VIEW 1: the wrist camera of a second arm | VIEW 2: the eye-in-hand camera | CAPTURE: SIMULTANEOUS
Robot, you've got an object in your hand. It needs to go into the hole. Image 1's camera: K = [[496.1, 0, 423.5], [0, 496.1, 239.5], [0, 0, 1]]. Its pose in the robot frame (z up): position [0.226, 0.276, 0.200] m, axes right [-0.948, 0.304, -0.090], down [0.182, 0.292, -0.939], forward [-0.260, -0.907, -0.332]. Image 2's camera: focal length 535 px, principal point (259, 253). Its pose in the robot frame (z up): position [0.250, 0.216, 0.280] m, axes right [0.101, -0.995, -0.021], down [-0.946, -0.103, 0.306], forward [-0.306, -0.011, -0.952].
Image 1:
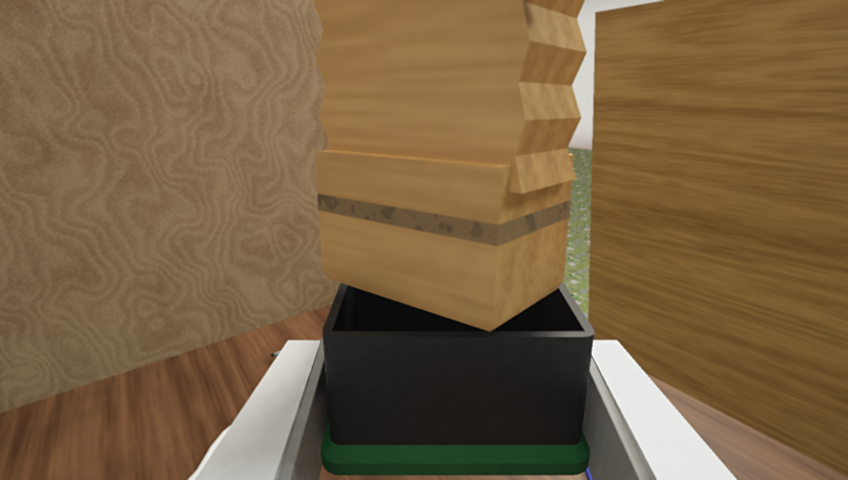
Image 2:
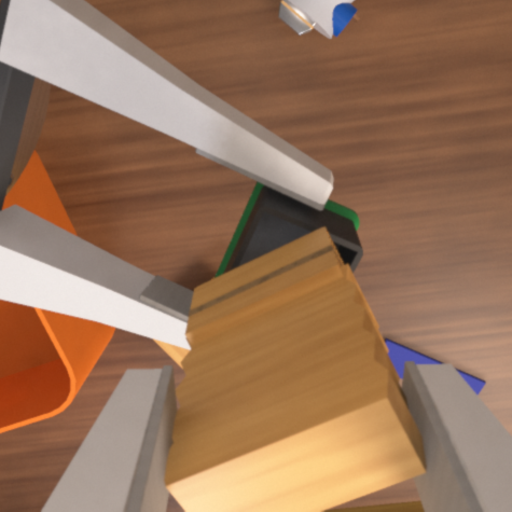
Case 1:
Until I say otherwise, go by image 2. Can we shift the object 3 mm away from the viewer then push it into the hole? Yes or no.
No. Tilt the object's back end 4 deg to the left, pivoting on its tip. Roll it 39 deg anticlockwise, as seen from its back end. Then make that move, and guide it straight in.
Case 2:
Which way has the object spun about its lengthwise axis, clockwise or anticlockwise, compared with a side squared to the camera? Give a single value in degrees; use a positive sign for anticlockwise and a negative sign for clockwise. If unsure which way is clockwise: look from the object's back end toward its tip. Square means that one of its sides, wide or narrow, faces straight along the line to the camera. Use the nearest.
22
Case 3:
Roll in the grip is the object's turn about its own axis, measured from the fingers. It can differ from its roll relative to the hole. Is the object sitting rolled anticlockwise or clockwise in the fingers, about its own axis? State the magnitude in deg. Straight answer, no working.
27 deg anticlockwise
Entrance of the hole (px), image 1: (453, 295)
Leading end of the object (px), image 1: (439, 283)
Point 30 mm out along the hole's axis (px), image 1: (458, 97)
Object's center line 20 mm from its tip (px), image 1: (440, 152)
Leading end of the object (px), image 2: (278, 290)
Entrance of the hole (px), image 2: (279, 296)
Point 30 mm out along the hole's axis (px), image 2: (275, 373)
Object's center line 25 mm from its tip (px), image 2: (284, 356)
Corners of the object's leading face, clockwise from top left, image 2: (199, 285), (321, 227), (356, 296), (239, 348)
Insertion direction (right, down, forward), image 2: [0.05, -0.38, 0.92]
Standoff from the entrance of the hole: 3 mm
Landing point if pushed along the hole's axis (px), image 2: (278, 285)
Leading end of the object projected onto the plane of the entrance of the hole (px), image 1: (439, 298)
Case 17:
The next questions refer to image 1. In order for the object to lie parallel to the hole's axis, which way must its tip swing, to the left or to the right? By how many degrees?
0 deg
